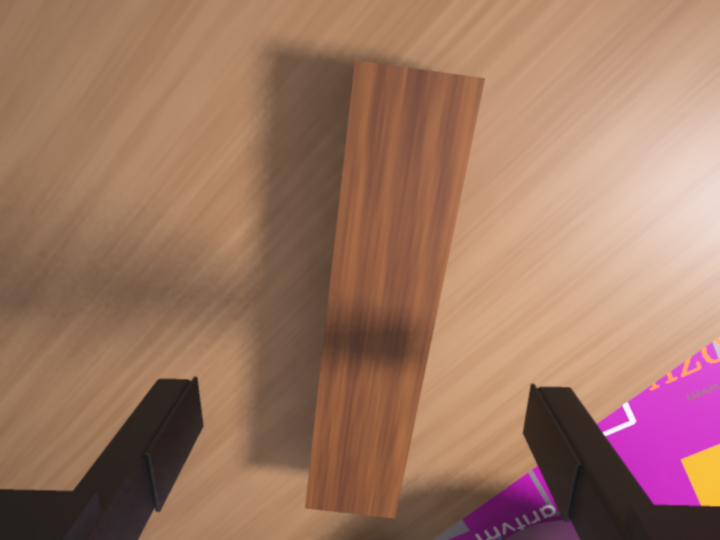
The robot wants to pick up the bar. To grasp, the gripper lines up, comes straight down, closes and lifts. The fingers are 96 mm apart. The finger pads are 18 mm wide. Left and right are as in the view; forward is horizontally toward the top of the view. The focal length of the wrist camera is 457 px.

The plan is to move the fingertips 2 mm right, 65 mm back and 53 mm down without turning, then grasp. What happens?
It's held firmly, and lifts cleanly.
